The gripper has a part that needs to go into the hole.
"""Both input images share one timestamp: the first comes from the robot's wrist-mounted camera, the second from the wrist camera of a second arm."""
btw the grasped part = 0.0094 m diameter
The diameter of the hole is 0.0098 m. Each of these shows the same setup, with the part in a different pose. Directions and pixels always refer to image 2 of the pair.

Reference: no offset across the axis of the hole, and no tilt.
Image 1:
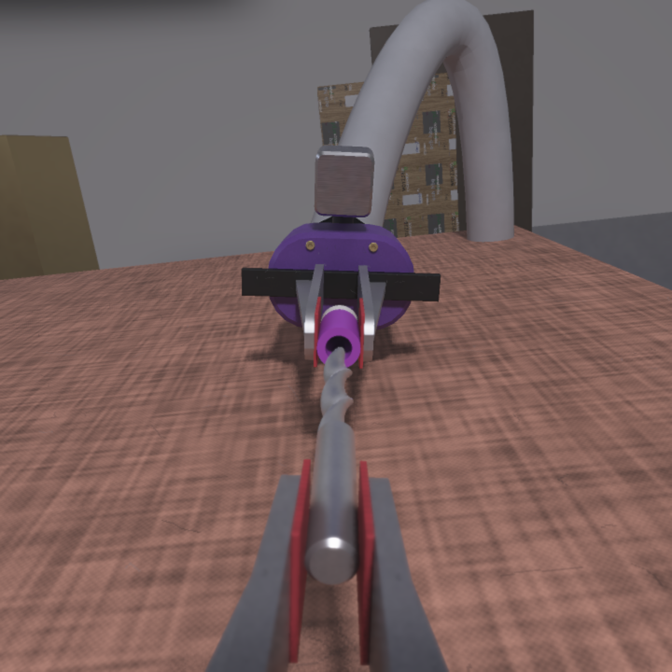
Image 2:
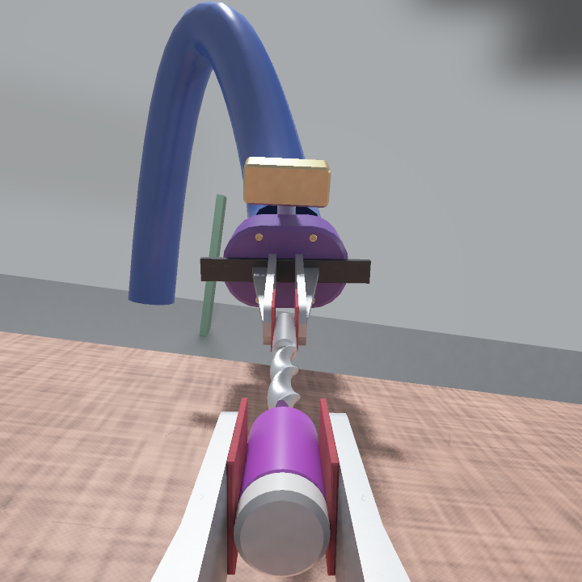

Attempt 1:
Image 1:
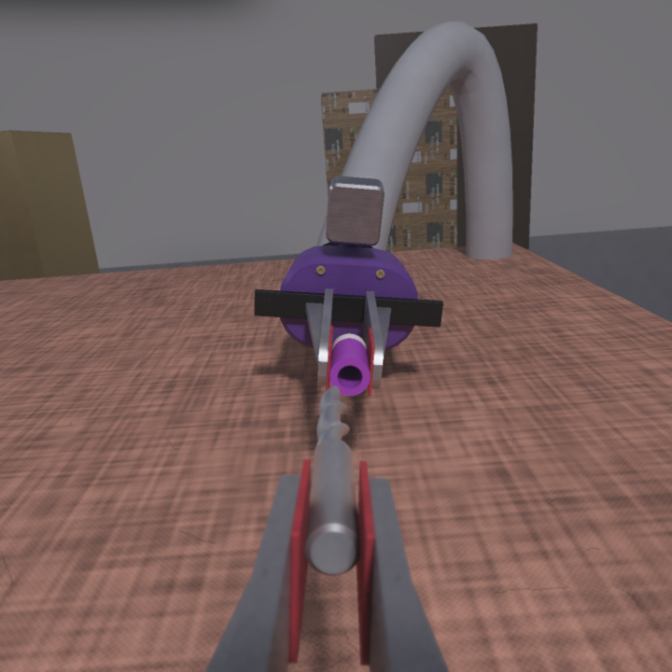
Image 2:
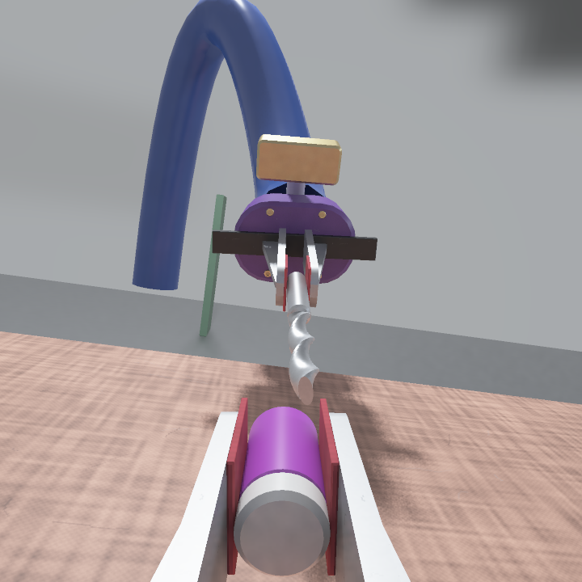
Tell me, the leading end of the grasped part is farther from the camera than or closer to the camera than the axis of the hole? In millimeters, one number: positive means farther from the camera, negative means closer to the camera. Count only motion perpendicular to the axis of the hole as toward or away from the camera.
-1.2
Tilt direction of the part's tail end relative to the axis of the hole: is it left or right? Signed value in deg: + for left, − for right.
0
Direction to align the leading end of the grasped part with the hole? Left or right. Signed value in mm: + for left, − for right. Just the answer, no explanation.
6.3
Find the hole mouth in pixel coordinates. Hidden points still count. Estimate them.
[283, 439]
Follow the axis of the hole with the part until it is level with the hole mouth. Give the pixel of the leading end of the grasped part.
[310, 433]
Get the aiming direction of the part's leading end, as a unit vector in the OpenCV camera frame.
[0.02, 0.32, -0.95]
